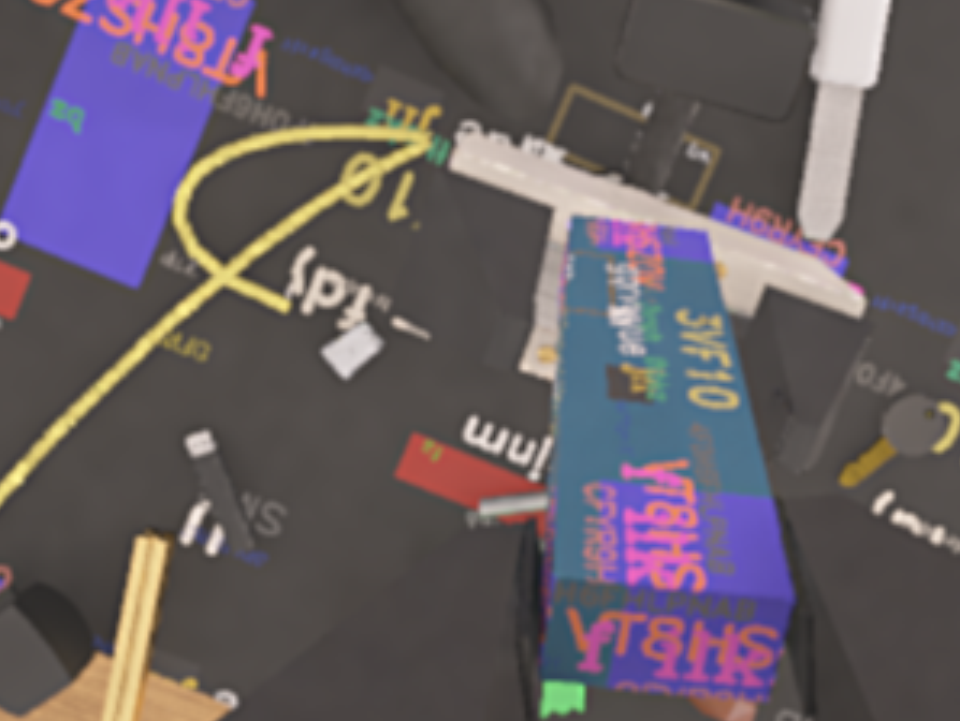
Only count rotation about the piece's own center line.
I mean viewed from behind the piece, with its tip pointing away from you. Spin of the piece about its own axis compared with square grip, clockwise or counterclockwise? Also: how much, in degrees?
13.1° clockwise
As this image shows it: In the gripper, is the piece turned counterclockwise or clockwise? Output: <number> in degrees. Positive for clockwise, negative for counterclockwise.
13.1
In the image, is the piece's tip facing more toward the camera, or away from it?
Away
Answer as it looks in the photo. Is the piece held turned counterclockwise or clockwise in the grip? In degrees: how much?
13.1° clockwise
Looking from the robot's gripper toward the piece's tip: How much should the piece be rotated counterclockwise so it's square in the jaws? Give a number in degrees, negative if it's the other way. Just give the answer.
13.1
